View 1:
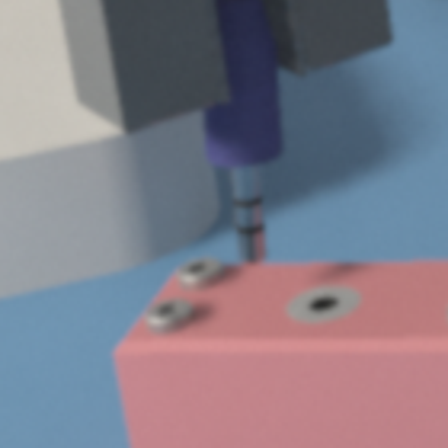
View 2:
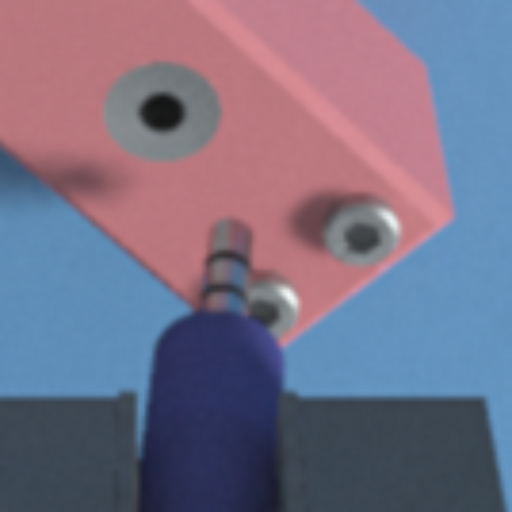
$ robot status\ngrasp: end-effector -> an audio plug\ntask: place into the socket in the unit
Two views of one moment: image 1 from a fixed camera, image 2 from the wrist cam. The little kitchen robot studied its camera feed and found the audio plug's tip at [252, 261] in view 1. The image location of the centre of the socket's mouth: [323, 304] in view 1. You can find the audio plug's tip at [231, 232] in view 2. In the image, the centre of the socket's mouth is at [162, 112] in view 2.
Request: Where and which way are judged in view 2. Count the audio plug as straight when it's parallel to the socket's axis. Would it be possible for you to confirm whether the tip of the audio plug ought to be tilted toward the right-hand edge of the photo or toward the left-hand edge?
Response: It ought to be tilted toward the left-hand edge.

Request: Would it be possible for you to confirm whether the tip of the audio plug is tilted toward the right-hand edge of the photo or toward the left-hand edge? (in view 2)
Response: It is tilted toward the right-hand edge.

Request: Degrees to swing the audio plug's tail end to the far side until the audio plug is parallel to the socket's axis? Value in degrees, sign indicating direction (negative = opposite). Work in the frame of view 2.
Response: 0

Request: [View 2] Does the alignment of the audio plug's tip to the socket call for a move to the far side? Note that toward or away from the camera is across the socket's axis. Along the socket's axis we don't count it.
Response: no

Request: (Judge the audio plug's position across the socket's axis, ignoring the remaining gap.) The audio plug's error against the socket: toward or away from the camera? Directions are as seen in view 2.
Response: Away
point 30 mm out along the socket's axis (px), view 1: [288, 76]
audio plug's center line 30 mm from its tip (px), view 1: [235, 27]
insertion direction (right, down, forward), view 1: [0.11, 0.96, 0.24]
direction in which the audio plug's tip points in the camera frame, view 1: [0.04, 0.98, 0.19]
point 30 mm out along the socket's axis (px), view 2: [161, 394]
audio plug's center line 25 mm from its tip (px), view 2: [207, 483]
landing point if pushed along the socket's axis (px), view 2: [229, 187]
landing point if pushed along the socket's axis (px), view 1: [259, 300]

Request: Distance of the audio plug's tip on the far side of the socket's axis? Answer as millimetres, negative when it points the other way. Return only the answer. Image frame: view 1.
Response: 4

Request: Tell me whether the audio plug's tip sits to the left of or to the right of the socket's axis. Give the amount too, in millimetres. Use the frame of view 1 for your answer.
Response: left, 8 mm

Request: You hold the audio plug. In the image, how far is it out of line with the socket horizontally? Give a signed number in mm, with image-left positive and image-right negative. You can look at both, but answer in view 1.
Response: +8 mm
